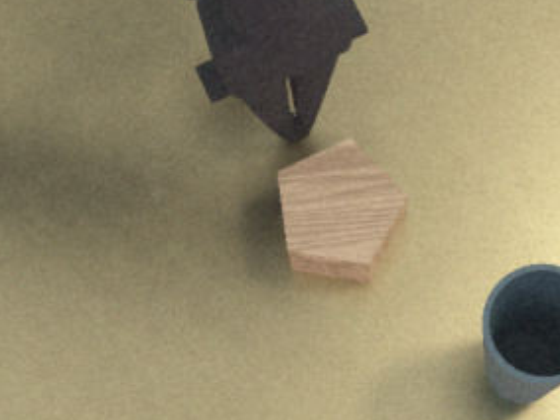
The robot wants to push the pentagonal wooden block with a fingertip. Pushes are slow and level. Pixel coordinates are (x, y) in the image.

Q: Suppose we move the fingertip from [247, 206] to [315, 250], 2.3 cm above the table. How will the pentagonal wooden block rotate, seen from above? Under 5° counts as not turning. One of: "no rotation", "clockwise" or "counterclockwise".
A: counterclockwise
